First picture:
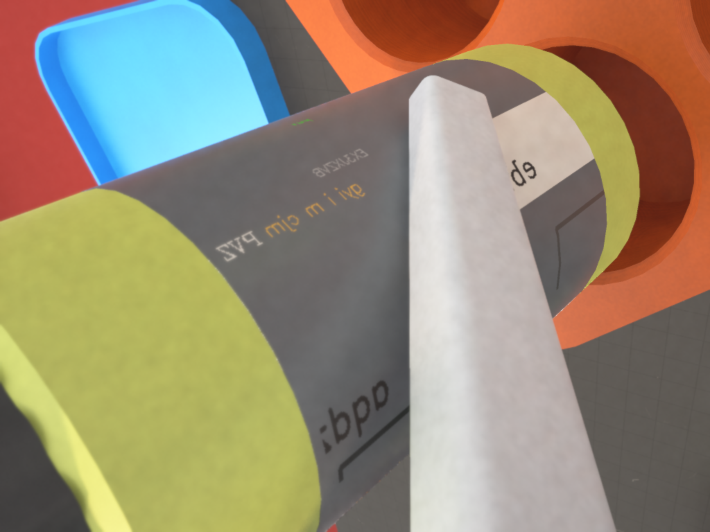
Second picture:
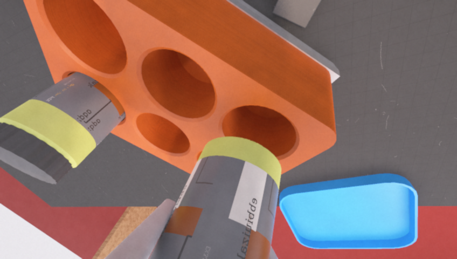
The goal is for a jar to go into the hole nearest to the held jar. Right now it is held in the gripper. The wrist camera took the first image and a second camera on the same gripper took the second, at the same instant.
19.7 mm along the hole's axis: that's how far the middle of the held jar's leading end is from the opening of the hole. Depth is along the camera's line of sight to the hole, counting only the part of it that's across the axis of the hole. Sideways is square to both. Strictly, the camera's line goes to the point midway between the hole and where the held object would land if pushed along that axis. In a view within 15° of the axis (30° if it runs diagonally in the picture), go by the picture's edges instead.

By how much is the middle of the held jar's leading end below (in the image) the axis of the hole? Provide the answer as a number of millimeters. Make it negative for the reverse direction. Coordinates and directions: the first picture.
-4.6

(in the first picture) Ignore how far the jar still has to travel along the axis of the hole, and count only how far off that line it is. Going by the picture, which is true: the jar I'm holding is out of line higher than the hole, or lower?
higher

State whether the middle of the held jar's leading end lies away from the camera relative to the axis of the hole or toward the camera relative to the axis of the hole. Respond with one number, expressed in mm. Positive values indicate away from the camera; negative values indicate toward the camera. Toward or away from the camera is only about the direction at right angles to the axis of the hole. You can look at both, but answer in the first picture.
-3.2
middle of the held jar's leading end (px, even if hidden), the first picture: [515, 173]
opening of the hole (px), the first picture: [565, 169]
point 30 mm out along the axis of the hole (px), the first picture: [488, 221]
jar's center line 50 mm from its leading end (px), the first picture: [332, 285]
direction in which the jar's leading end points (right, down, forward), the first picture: [0.66, -0.40, 0.63]
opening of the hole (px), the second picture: [256, 136]
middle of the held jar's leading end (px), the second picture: [241, 161]
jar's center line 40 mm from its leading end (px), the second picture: [219, 230]
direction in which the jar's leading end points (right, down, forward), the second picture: [0.30, -0.70, 0.65]
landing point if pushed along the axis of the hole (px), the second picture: [248, 137]
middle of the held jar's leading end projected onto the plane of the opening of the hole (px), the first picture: [565, 142]

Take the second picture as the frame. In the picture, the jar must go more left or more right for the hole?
More right

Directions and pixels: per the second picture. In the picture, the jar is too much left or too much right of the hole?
Too much left
